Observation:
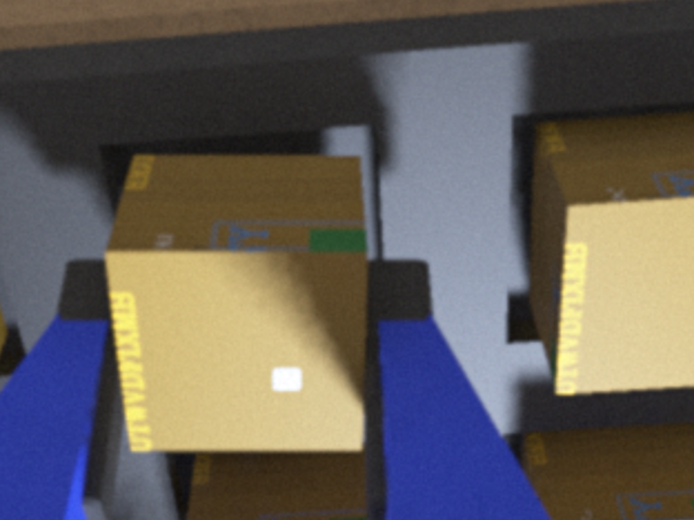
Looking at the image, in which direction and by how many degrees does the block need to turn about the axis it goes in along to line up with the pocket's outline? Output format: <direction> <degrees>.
counterclockwise 4.5
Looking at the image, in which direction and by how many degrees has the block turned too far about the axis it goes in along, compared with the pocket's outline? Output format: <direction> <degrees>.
clockwise 4.5
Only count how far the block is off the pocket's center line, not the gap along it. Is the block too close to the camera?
Yes.
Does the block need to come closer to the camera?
No.
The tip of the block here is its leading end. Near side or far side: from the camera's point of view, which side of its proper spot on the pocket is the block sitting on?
Near side
